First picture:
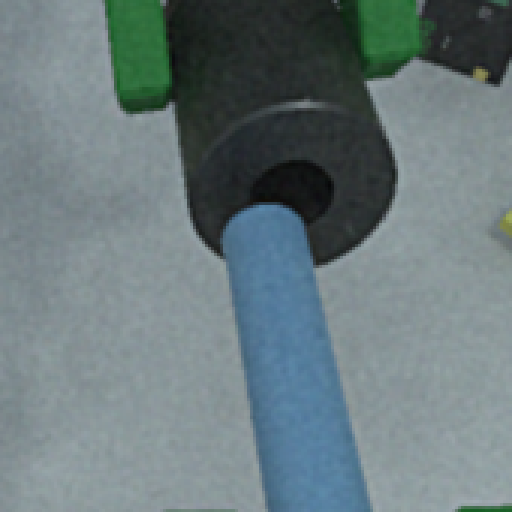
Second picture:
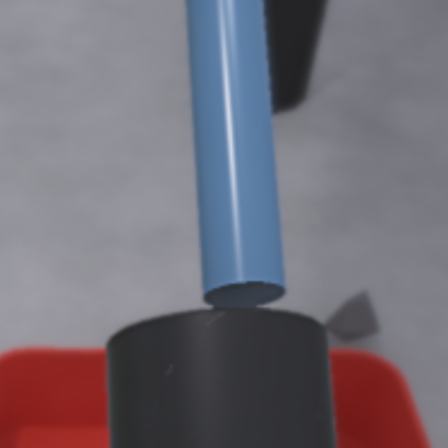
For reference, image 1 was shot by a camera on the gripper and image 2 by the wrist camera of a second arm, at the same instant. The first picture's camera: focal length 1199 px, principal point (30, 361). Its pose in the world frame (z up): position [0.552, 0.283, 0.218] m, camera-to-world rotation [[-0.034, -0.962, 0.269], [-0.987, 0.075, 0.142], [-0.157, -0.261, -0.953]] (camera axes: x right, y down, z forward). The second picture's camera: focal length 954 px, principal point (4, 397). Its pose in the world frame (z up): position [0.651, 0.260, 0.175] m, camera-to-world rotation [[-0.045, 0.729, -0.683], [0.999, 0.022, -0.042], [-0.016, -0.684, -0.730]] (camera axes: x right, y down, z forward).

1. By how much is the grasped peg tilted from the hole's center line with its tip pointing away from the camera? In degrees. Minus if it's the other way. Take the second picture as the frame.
-2
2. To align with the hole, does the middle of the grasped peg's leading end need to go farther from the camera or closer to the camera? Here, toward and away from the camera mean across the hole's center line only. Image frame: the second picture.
closer
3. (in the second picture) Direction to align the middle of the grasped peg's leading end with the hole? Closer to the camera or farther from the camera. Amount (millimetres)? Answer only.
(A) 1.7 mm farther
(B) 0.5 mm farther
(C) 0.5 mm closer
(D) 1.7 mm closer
D
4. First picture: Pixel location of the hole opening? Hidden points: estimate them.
(291, 195)
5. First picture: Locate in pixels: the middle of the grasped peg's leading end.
(263, 237)
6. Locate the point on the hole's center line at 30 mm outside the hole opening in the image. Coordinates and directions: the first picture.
(357, 452)
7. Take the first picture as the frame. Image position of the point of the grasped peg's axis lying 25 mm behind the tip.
(309, 464)
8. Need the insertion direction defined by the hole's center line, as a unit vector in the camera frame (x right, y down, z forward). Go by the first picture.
[0.01, -0.68, 0.73]
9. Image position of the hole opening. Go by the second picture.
(213, 336)
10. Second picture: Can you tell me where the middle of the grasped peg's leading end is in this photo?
(244, 295)
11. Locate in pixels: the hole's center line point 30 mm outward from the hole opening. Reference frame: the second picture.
(195, 12)
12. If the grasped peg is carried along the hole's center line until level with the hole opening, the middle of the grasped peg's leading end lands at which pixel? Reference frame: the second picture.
(246, 339)
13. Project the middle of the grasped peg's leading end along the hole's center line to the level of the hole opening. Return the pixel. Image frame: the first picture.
(257, 210)
